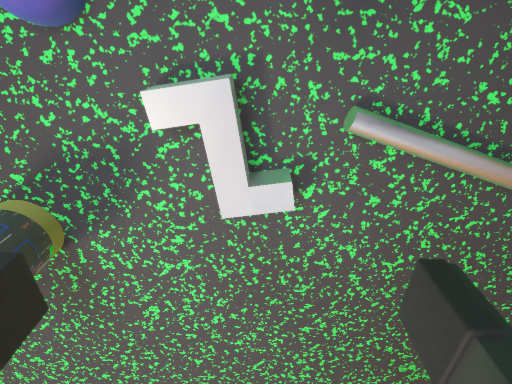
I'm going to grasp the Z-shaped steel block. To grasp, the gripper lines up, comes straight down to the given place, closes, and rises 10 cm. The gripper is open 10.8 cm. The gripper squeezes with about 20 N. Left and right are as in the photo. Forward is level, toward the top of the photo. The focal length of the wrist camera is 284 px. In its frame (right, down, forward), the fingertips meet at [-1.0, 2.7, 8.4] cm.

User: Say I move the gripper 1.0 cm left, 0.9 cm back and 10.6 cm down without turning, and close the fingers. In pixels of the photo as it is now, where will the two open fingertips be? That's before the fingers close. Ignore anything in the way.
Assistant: [140, 168] and [310, 170]

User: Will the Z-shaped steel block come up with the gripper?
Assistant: No
